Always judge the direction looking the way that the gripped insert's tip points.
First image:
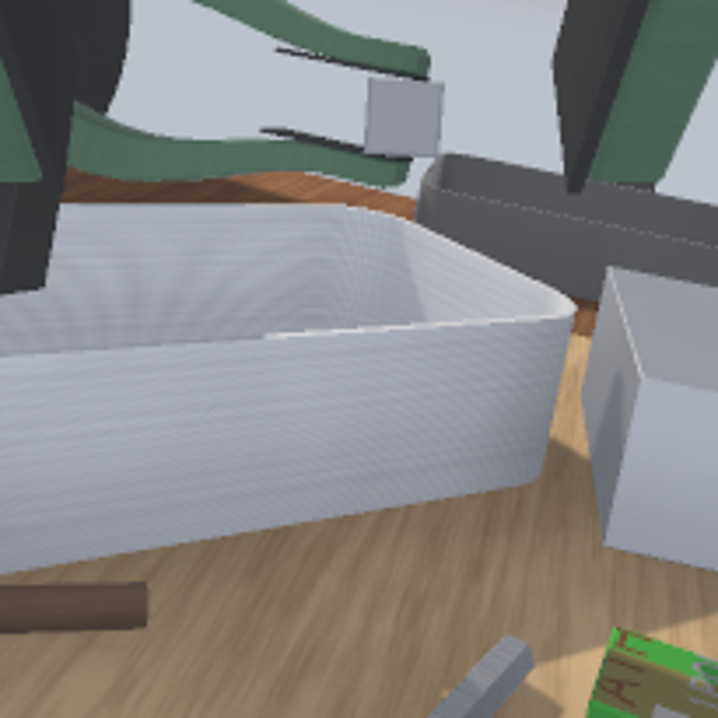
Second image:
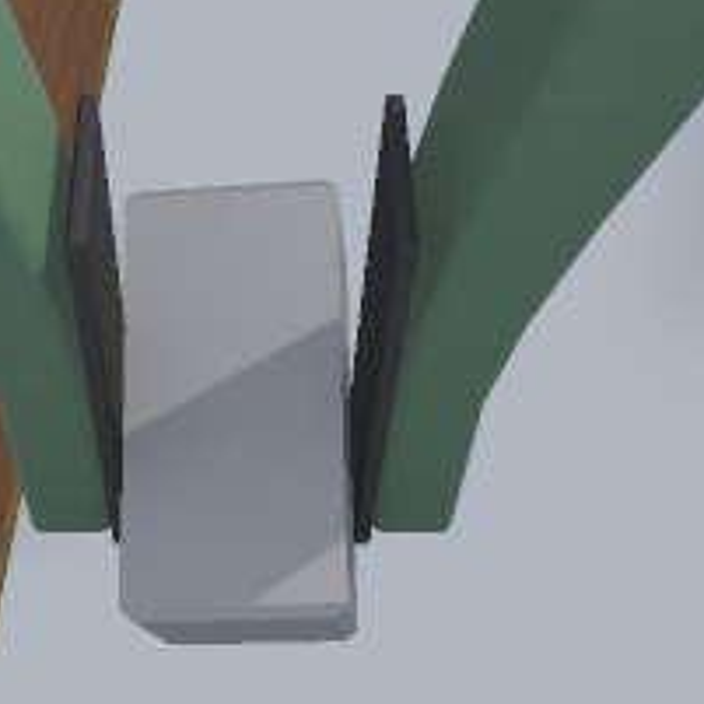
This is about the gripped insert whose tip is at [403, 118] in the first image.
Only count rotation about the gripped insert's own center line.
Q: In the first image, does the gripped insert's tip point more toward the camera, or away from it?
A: Toward
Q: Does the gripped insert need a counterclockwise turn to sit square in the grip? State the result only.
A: Yes
